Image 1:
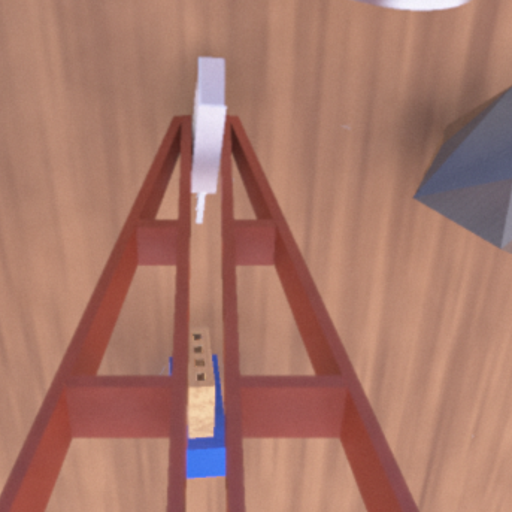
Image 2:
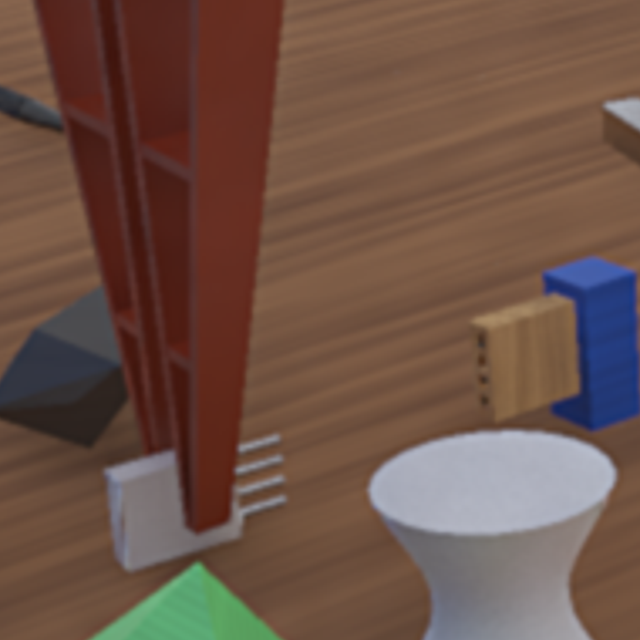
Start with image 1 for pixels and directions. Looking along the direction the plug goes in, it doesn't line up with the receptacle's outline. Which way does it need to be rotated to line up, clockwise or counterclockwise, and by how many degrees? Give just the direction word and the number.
counterclockwise 5.0
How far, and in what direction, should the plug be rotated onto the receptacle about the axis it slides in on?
5.0 degrees counterclockwise
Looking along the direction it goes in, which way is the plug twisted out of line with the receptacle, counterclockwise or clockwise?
It's twisted 5.0° clockwise out of line.
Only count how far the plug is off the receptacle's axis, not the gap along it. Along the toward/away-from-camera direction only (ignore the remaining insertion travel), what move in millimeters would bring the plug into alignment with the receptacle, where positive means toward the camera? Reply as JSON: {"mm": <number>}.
{"mm": 5.1}
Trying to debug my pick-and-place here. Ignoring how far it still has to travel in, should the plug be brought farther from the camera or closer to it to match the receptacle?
Closer
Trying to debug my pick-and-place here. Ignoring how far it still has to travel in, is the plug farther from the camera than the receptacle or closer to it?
Farther
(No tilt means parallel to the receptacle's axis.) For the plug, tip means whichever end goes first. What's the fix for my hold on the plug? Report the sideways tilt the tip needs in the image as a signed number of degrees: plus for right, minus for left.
3.8°
